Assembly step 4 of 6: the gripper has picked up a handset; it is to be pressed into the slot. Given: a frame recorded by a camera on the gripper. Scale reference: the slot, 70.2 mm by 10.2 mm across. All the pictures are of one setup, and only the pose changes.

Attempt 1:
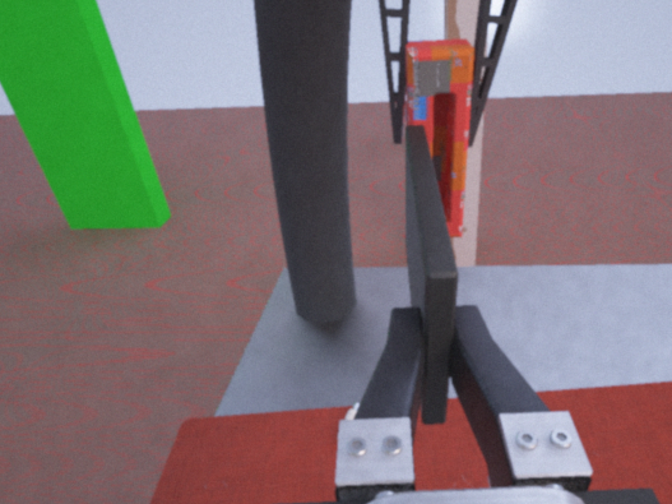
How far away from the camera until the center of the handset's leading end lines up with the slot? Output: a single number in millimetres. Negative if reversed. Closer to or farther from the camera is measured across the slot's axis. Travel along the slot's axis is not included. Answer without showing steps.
-7.2
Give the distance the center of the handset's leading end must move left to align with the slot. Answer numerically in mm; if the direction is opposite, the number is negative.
-16.8
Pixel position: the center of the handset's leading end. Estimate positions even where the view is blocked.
[414, 190]
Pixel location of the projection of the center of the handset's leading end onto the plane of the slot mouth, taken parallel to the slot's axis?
[413, 184]
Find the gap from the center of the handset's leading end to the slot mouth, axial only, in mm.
6.9 mm

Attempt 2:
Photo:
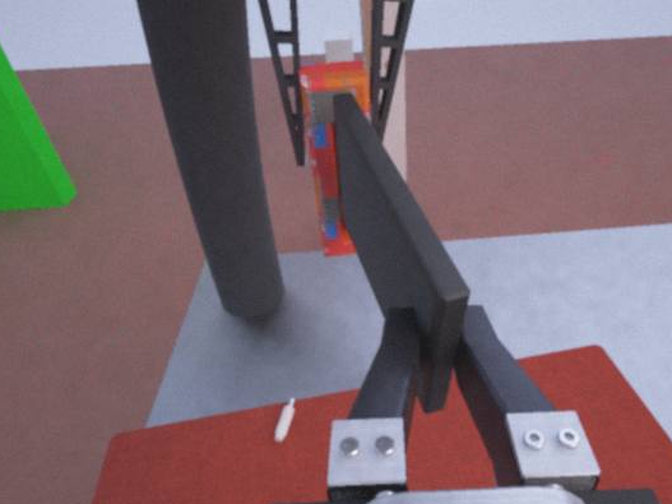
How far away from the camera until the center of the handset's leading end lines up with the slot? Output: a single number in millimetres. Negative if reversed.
18.1
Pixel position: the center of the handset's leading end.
[346, 161]
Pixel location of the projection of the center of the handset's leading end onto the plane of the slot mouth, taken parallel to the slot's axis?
[344, 155]
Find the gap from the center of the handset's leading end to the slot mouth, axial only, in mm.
6.8 mm

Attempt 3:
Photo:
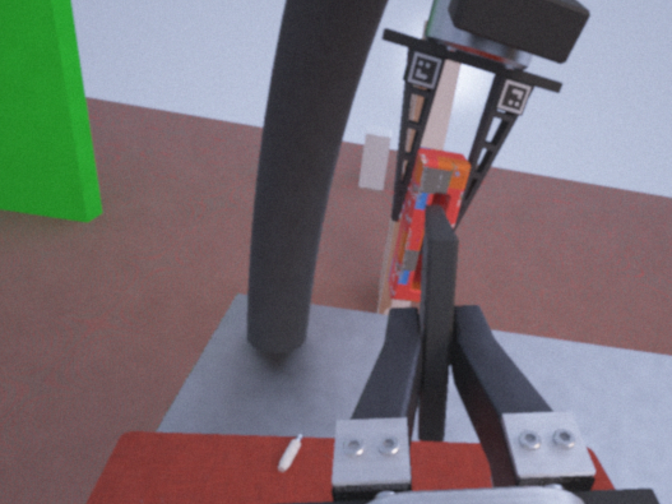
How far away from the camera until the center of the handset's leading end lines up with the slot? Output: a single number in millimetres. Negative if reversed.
8.3
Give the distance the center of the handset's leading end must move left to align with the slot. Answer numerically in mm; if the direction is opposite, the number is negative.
-2.8
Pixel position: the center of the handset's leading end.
[429, 267]
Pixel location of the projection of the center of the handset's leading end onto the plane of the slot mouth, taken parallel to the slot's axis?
[421, 235]
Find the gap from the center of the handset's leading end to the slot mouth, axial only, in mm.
38.2 mm

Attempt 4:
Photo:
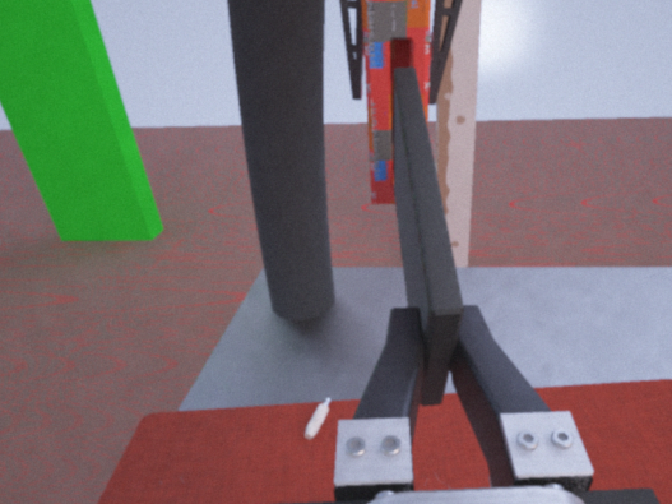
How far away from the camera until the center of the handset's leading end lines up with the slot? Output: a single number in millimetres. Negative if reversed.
-3.7
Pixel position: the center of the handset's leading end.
[403, 136]
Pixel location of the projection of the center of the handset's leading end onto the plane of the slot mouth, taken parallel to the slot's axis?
[401, 127]
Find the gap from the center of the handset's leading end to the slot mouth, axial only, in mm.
13.6 mm

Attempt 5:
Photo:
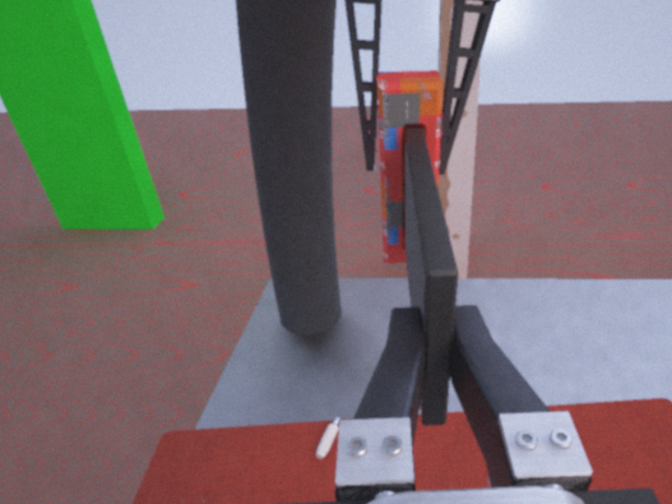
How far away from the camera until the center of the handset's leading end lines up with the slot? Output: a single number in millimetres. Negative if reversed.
0.0
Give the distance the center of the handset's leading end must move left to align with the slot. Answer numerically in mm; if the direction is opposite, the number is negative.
0.0
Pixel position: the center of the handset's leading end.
[413, 193]
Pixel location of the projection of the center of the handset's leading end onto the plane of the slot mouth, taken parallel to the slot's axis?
[413, 192]
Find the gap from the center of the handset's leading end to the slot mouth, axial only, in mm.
1.1 mm

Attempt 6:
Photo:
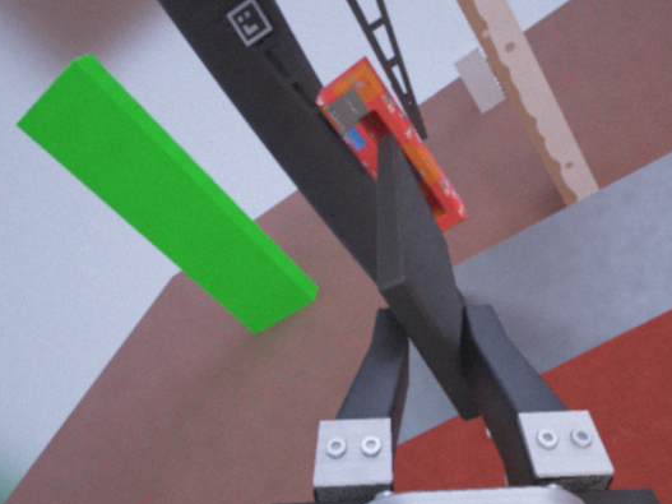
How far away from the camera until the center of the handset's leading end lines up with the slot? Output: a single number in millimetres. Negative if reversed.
-8.0
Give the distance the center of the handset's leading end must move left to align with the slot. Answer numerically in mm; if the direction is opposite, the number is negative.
2.0
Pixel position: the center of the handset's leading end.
[413, 193]
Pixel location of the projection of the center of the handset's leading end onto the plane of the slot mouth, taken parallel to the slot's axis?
[411, 183]
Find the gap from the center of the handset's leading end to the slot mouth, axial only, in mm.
12.5 mm

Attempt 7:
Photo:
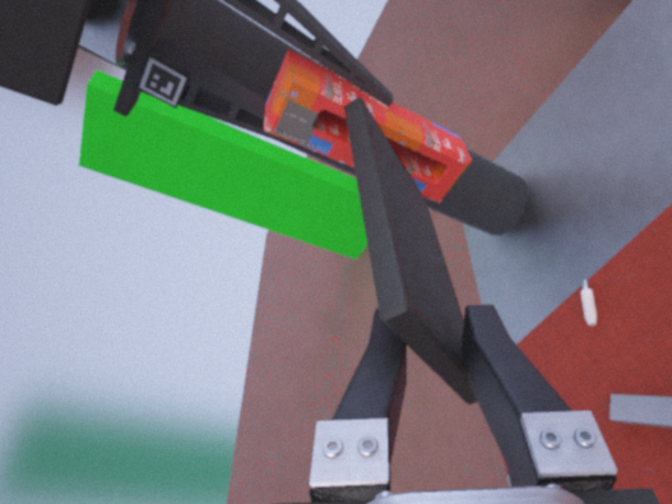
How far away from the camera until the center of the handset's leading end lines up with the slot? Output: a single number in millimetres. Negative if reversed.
-3.9
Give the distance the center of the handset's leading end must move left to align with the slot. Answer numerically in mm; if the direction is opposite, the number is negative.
0.9
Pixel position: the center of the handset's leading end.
[388, 157]
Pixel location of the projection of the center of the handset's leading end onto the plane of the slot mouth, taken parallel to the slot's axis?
[388, 155]
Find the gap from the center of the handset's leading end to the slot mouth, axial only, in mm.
1.3 mm

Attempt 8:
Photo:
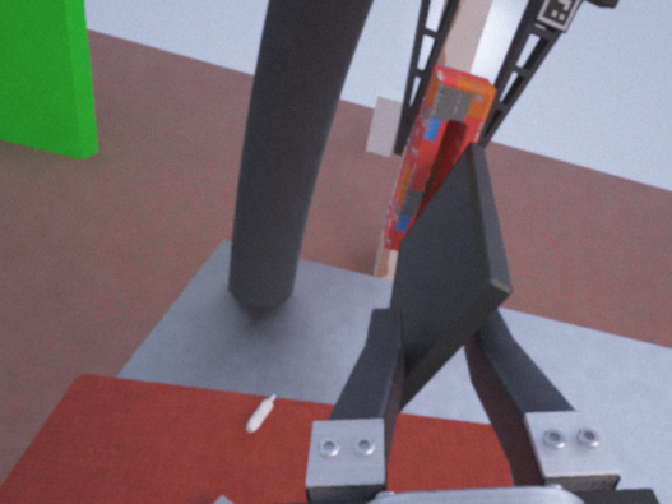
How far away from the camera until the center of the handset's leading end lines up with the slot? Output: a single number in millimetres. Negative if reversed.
-3.6
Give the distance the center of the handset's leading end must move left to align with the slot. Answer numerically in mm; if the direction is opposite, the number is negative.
0.3
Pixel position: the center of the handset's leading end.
[438, 199]
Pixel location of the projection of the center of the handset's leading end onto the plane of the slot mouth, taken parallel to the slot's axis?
[437, 193]
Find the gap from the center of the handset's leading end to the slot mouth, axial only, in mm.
8.0 mm
